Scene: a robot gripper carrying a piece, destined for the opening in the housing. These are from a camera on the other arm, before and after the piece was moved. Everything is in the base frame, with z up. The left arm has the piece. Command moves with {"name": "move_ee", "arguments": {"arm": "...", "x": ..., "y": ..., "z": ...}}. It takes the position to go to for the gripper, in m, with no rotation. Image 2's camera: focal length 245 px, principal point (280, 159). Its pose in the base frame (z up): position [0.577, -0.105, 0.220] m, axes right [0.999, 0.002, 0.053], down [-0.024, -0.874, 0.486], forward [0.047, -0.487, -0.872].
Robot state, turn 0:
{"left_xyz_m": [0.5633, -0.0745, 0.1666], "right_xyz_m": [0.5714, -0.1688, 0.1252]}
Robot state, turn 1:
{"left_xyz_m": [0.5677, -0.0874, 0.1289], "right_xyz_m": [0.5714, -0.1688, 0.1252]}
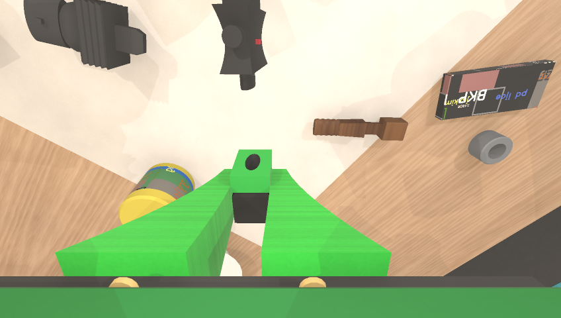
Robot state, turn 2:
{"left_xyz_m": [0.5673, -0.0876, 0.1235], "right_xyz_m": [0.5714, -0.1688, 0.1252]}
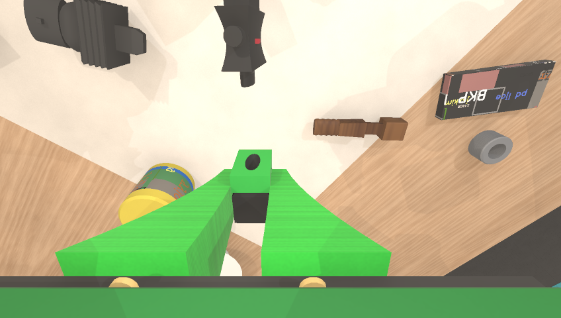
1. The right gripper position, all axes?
[0.5714, -0.1688, 0.1252]
